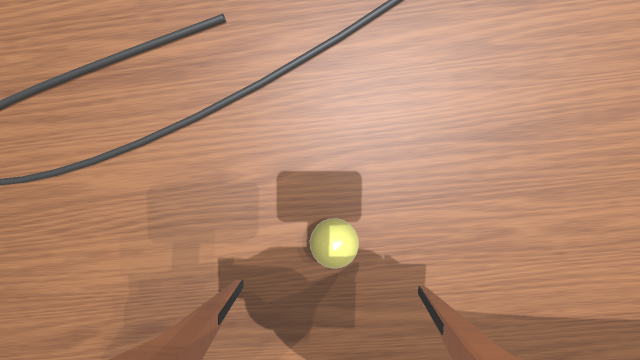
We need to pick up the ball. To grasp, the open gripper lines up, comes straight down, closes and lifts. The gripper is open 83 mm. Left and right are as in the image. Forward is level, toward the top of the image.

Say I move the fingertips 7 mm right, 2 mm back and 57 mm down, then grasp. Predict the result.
It's held firmly, and lifts cleanly.

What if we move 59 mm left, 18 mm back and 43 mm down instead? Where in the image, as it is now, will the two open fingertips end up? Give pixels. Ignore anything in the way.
[174, 275] and [302, 280]

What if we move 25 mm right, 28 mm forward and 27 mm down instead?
[301, 214] and [452, 218]

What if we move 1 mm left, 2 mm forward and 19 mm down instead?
[253, 262] and [406, 267]

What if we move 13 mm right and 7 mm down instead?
[273, 277] and [440, 283]
